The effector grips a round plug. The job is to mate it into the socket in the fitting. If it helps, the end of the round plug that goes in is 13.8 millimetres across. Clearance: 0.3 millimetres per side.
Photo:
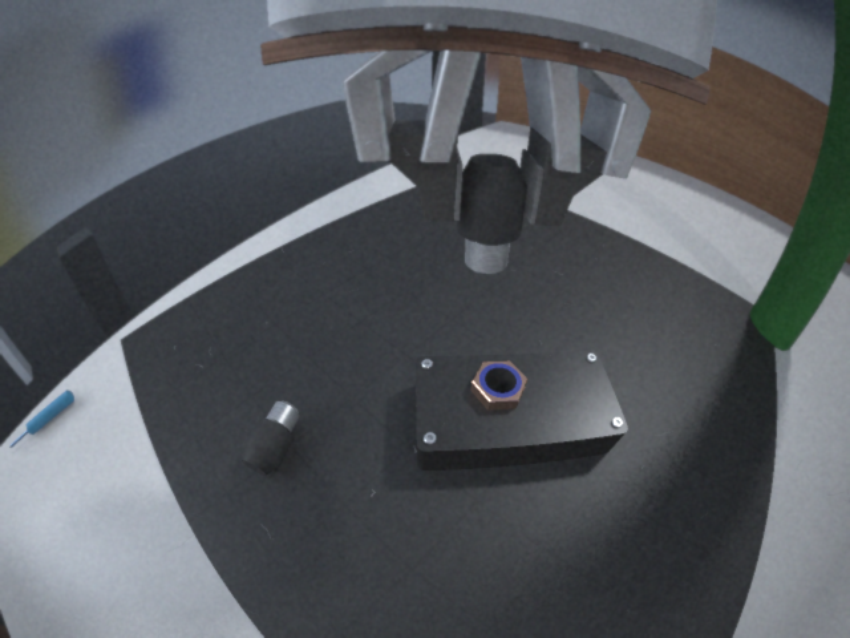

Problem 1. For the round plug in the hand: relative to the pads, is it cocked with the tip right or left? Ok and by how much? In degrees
right, 2°
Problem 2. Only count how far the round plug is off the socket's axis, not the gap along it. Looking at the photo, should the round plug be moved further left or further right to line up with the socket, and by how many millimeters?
Further right, 14.0 mm
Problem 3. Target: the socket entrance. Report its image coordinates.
[500, 379]
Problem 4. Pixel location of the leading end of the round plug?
[485, 266]
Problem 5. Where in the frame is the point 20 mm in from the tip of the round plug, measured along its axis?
[490, 210]
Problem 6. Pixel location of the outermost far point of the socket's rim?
[502, 367]
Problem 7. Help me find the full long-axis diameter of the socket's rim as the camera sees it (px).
32 px
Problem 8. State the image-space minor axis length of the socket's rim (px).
25 px
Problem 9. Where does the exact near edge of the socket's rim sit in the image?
[498, 392]
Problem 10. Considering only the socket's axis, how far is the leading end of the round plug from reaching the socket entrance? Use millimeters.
59.5 mm
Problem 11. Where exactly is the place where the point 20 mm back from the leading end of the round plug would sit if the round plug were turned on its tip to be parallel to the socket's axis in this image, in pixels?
[492, 210]
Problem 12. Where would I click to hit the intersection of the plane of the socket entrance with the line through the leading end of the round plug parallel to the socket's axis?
[468, 379]
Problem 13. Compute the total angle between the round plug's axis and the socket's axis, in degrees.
2°
